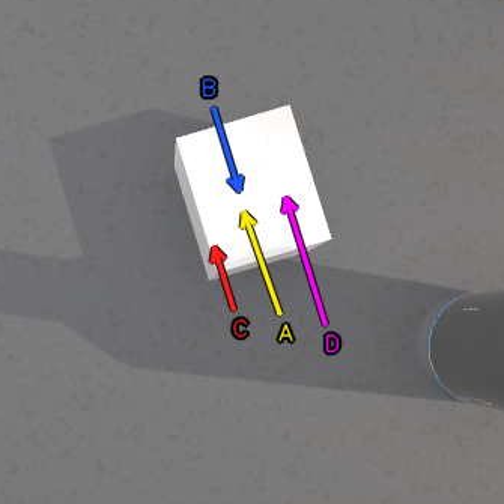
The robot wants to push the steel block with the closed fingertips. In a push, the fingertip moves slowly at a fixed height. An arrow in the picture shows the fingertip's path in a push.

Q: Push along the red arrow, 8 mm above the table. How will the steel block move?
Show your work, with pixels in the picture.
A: The push goes from (233, 309) to (214, 248).
In the picture, it goes mostly up.
The center of mass is at (246, 199). Projected to the push's height, it's at (242, 205).
The push's line passes left of the center of mass.
Pushing up, left of the center of mass, turns it clockwise.
Answer: It slides, and turns clockwise by about 15° (seen from above).
